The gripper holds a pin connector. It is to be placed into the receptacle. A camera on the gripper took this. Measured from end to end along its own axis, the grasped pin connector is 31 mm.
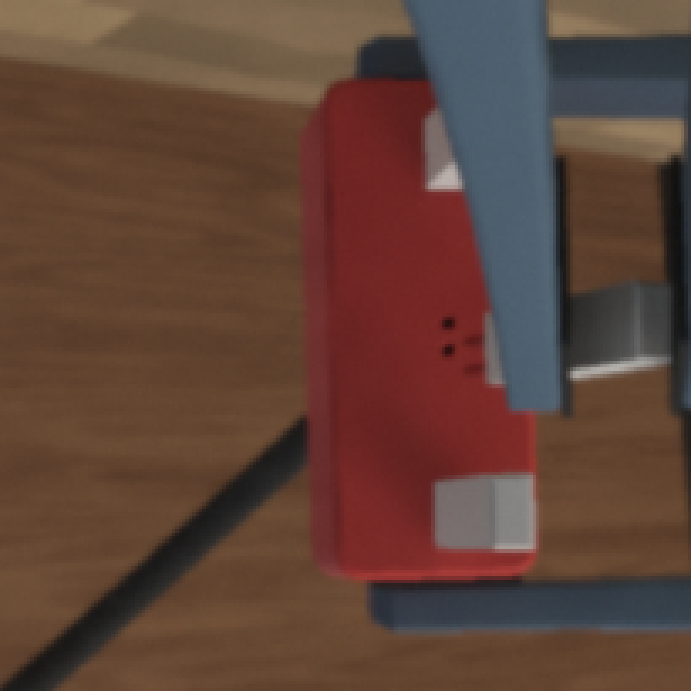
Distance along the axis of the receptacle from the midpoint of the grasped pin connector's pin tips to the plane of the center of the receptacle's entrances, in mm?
Hard to tell when looking along the axis: roughly 0 to 10 mm. A side view would help.
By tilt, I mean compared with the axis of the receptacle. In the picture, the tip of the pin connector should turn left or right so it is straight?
right
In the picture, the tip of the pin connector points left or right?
left
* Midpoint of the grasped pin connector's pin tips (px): (468, 356)
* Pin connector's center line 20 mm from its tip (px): (584, 334)
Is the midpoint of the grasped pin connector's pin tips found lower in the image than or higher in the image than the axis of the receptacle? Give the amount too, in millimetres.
2 mm lower
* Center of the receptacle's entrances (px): (448, 336)
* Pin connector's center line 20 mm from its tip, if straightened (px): (520, 333)
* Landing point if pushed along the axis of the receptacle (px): (456, 362)
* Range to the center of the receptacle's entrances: 17.4 cm
